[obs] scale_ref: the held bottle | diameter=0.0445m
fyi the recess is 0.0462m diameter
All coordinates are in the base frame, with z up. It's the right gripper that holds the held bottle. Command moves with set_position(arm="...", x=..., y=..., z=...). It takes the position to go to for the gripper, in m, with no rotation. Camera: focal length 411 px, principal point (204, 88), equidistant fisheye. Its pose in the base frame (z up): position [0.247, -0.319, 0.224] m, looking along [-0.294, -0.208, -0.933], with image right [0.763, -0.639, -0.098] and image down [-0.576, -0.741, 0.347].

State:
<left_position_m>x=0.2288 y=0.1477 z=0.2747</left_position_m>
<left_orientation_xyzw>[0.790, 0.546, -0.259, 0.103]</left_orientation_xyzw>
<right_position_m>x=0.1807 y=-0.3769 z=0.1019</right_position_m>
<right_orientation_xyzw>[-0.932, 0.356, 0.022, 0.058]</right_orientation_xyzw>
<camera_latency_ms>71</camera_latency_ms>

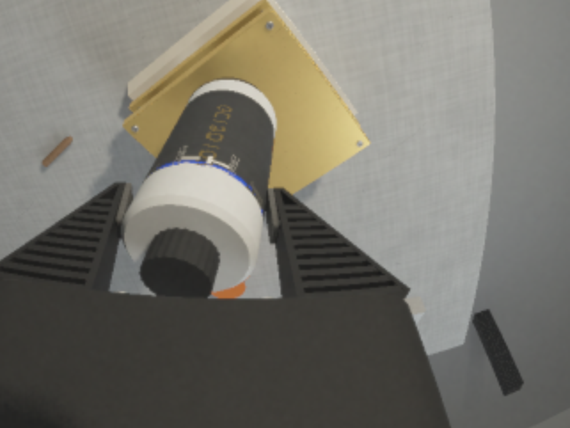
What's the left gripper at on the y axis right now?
0.1477
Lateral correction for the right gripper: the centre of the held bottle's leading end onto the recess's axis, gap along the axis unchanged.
set_position(arm="right", x=0.1732, y=-0.3849, z=0.1009)
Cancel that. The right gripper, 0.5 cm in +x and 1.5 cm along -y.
set_position(arm="right", x=0.1857, y=-0.3919, z=0.1019)
